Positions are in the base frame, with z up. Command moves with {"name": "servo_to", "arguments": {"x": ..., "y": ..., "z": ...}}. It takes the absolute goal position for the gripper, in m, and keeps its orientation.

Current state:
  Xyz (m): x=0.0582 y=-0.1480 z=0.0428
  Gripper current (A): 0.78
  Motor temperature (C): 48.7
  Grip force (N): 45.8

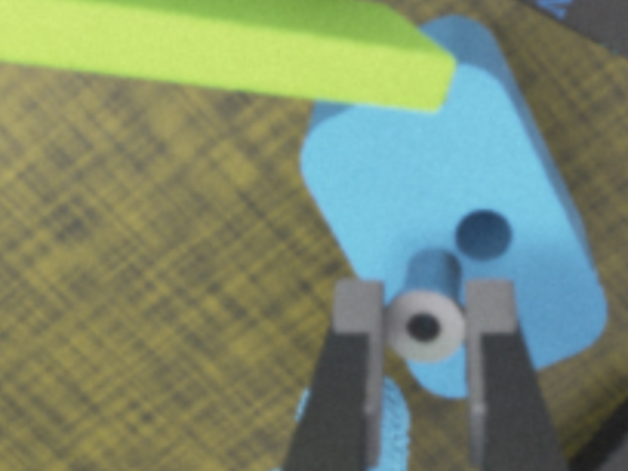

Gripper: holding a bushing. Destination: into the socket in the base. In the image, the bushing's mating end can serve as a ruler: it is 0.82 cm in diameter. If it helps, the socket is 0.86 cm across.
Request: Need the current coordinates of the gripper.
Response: x=0.0582 y=-0.1480 z=0.0428
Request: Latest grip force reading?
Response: 45.8 N
